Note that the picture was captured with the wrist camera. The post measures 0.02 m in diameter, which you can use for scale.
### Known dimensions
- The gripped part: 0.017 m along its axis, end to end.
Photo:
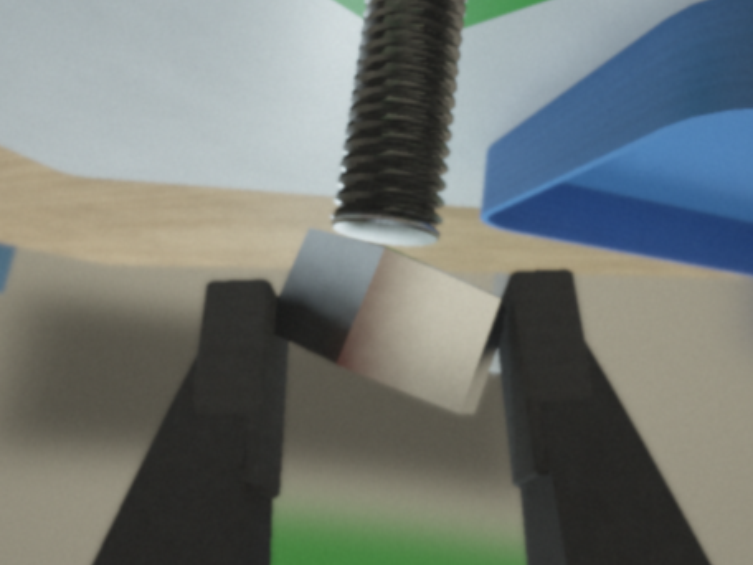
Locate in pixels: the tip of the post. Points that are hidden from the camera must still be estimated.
[385, 234]
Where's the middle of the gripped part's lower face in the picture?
[412, 272]
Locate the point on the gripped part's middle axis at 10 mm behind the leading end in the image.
[389, 330]
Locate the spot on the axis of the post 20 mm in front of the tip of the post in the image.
[369, 351]
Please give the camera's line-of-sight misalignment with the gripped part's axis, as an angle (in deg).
83
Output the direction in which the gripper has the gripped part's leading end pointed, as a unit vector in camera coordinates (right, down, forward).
[0.37, -0.90, 0.24]
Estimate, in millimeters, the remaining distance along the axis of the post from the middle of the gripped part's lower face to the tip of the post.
6.8 mm
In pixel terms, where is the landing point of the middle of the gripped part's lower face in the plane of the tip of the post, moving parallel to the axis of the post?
[417, 232]
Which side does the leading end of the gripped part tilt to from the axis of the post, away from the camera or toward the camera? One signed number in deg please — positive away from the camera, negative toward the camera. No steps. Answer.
-1
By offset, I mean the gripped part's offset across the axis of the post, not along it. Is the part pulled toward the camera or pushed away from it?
pulled
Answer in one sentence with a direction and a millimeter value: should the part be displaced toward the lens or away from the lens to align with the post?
It should be displaced 5.1 mm away from the lens.
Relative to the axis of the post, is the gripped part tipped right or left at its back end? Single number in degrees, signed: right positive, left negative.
-15
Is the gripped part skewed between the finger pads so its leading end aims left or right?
right
